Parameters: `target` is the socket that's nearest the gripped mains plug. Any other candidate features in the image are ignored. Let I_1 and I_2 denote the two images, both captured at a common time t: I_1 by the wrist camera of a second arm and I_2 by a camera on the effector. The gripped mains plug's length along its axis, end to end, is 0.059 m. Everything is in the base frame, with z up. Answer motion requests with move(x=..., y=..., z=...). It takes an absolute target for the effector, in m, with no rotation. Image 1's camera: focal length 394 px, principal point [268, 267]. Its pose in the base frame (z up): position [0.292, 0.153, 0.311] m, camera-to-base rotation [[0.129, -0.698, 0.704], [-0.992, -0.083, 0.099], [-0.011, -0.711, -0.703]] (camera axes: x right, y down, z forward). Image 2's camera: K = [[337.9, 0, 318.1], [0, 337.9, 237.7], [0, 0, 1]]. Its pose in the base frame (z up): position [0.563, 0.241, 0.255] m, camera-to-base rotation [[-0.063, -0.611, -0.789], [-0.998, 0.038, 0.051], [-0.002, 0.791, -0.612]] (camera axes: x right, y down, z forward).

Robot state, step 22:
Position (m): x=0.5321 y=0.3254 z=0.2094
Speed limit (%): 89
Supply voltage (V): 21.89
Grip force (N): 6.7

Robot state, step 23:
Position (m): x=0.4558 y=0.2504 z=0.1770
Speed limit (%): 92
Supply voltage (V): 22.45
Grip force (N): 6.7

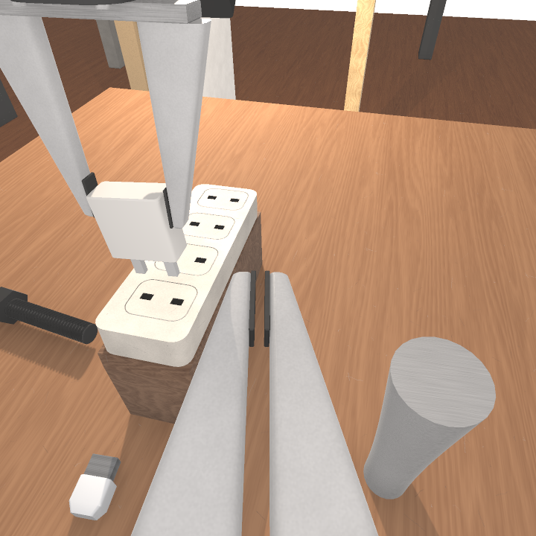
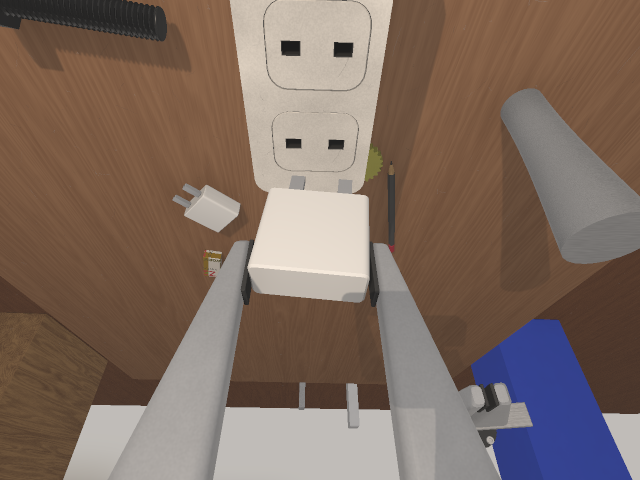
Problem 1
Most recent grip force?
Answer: 6.7 N
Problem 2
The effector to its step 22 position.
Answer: move(x=0.5321, y=0.3254, z=0.2094)
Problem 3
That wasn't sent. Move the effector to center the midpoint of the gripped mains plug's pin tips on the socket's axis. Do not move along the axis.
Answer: move(x=0.4590, y=0.2537, z=0.1768)
